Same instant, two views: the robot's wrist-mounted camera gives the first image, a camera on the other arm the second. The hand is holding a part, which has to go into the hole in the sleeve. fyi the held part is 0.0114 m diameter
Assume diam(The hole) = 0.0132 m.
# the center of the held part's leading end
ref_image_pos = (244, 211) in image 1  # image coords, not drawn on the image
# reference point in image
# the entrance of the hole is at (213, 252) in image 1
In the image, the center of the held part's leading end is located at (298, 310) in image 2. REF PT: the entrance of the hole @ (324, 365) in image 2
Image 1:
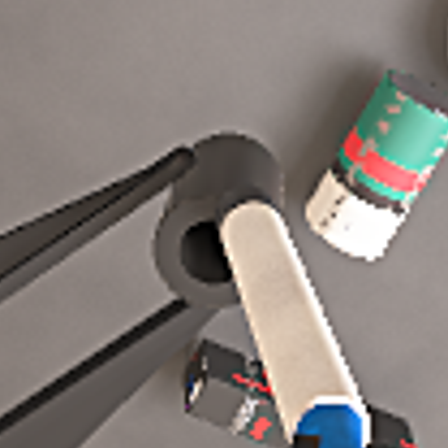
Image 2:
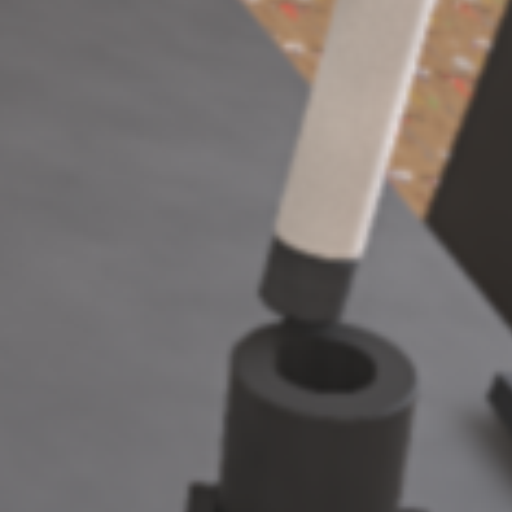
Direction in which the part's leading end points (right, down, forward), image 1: [-0.08, -0.29, 0.95]
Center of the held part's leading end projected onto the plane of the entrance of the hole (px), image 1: (245, 208)

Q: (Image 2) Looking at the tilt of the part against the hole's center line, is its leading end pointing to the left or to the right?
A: Left

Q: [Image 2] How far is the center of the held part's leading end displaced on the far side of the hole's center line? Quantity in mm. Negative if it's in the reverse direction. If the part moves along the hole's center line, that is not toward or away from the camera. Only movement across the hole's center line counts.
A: 10.2

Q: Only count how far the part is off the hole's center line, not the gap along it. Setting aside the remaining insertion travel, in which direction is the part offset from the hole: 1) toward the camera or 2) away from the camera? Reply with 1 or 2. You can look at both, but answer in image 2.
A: 2
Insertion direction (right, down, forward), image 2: [-0.05, 0.92, 0.40]
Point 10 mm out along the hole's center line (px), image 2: (333, 294)
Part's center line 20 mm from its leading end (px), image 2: (338, 166)

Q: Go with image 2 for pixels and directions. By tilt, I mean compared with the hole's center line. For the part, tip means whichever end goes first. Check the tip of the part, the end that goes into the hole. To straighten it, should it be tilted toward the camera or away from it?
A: Away from it

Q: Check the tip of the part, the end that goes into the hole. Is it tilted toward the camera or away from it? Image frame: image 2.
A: Toward the camera
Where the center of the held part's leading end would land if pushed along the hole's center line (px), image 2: (297, 320)
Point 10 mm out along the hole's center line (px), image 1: (208, 272)

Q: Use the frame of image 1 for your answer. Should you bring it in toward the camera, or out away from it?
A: Out away from it

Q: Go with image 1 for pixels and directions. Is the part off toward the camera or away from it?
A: toward
